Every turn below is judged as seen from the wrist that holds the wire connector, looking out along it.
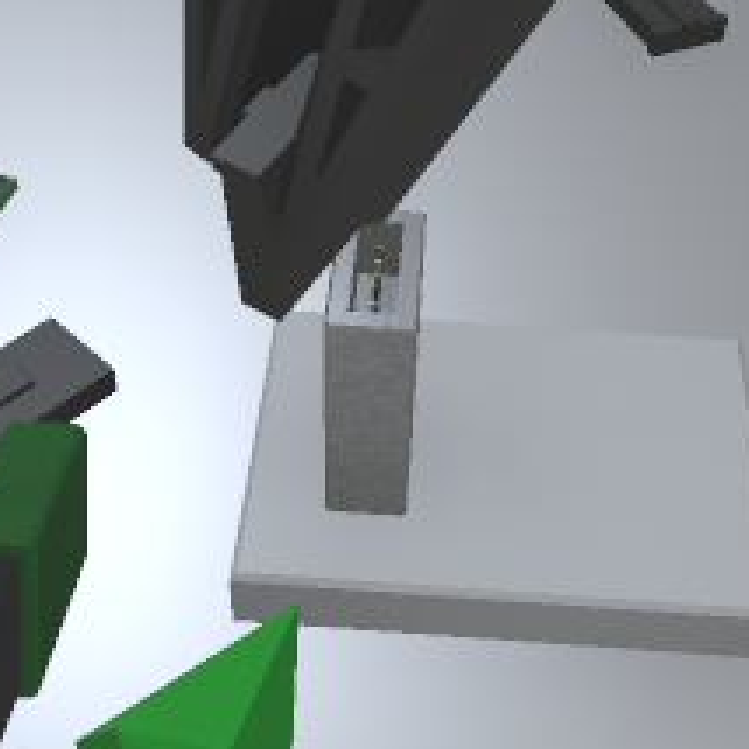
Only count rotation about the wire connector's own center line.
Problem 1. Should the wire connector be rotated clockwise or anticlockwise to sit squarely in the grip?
clockwise
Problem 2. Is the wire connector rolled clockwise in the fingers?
no
